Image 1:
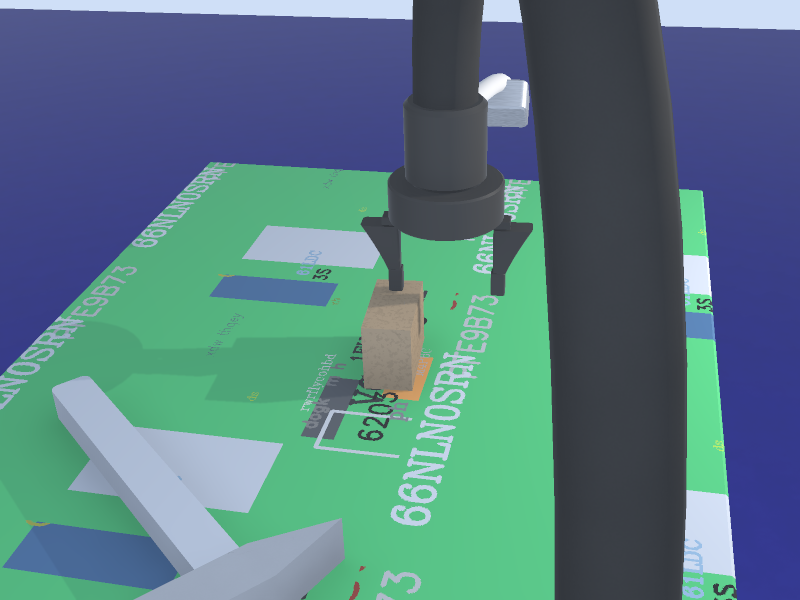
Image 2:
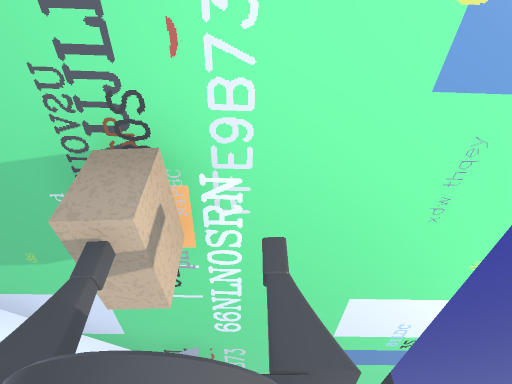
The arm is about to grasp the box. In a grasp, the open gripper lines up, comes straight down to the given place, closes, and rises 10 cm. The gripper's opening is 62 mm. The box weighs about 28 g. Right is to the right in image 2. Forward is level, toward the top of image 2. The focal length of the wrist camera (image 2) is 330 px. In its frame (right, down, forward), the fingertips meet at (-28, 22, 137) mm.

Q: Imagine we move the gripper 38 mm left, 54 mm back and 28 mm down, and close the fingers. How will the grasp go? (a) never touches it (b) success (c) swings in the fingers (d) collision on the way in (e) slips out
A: b

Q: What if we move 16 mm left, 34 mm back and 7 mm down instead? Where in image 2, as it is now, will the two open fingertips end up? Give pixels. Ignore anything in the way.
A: (105, 278) and (229, 276)

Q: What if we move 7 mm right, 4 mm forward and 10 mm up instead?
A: (118, 261) and (279, 257)

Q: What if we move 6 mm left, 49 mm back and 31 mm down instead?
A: (143, 257) and (249, 254)

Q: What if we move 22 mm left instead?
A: (59, 248) and (207, 244)

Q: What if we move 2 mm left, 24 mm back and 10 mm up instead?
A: (117, 300) and (258, 297)

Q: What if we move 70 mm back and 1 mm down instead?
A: (149, 325) and (260, 323)

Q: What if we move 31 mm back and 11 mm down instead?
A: (137, 269) and (260, 266)

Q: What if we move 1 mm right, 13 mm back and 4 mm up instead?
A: (121, 273) and (263, 270)
